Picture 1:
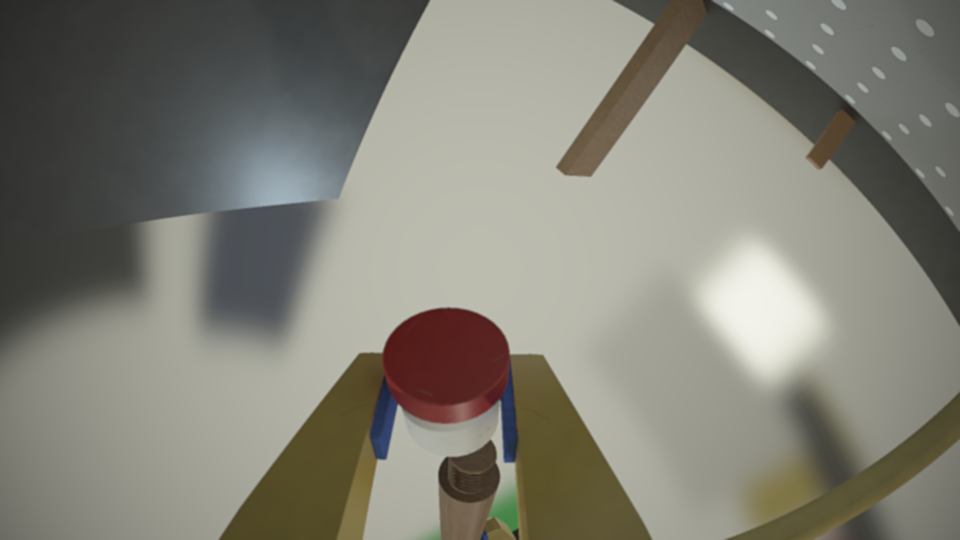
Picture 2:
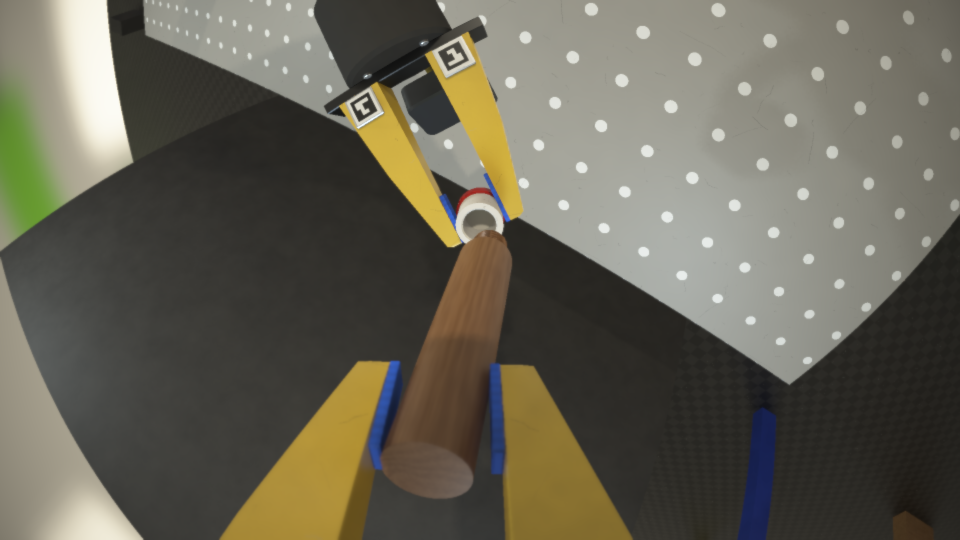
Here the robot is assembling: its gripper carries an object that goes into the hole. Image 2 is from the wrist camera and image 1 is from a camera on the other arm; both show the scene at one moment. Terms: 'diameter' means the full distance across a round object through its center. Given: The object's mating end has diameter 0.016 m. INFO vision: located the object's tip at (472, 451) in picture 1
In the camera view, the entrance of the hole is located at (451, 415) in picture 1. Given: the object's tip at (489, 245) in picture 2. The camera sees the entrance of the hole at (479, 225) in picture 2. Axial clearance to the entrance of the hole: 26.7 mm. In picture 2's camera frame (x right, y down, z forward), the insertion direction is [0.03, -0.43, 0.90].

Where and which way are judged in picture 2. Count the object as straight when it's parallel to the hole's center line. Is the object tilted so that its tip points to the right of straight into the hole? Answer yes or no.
yes
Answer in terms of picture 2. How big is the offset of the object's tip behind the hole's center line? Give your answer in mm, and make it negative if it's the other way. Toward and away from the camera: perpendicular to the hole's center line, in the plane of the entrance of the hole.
-0.3
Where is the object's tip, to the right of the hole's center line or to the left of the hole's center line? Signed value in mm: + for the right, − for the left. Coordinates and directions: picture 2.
+5.5
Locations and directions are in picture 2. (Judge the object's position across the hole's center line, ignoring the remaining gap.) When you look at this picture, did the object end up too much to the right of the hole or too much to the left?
right
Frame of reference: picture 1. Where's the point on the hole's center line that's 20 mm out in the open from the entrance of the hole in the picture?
(455, 449)
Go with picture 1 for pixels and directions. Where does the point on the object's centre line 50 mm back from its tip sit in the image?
(464, 507)
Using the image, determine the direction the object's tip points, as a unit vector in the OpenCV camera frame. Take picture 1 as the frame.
[0.08, -0.81, -0.59]
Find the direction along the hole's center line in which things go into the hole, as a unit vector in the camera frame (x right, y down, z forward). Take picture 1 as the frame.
[0.00, -0.78, -0.63]
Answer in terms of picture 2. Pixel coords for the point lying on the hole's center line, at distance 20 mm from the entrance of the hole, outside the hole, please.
(478, 240)
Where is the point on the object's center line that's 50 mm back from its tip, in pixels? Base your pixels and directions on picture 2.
(474, 300)
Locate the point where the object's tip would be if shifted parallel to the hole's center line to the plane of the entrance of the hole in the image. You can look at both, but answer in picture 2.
(490, 225)
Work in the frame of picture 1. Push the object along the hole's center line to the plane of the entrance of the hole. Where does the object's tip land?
(471, 407)
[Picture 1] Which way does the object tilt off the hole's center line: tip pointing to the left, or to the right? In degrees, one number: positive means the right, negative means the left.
+5
